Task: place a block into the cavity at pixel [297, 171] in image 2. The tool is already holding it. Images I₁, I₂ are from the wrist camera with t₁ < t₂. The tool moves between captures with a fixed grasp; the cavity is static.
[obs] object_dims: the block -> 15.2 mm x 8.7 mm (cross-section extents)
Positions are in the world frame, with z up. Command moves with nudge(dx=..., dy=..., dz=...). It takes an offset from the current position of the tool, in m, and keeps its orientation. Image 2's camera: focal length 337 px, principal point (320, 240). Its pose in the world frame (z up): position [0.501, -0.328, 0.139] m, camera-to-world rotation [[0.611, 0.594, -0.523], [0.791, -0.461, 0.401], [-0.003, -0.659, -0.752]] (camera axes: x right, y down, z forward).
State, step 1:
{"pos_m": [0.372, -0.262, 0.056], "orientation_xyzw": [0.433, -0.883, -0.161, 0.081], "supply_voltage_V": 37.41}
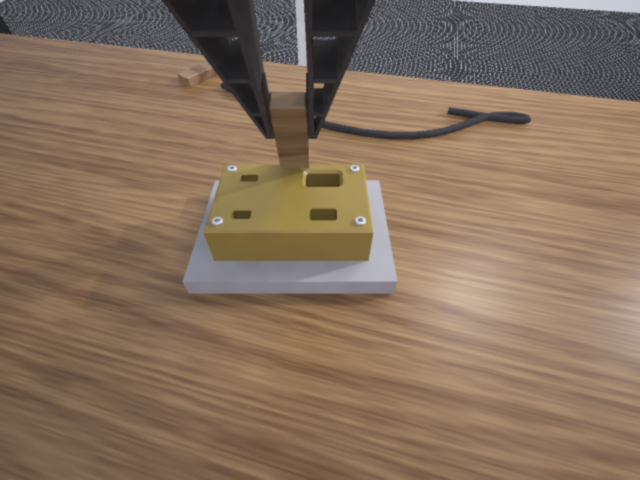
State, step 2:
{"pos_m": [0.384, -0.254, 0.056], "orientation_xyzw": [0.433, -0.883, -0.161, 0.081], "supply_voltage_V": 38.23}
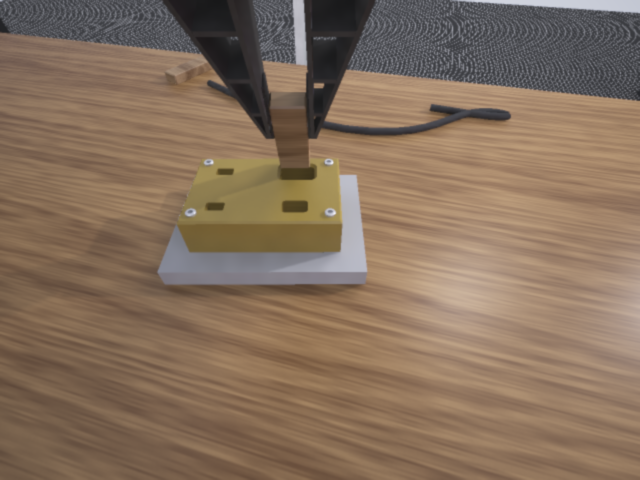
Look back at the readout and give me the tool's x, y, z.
[0.384, -0.254, 0.056]
